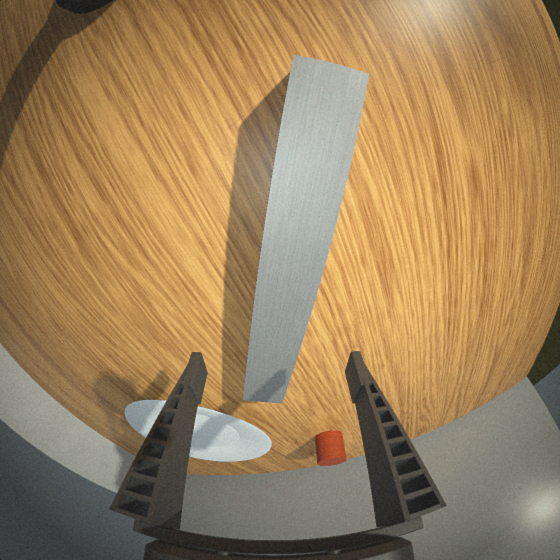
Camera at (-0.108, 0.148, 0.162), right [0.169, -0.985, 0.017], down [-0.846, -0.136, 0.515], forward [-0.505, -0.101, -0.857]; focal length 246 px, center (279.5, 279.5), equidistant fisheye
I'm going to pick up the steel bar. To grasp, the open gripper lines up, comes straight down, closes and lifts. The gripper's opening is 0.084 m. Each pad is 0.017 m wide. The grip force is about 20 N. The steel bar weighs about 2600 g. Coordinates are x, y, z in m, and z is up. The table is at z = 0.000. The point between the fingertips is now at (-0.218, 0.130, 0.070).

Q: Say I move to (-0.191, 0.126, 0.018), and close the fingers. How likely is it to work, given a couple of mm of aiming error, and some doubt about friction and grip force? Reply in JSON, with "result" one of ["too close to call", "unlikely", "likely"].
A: {"result": "too close to call"}
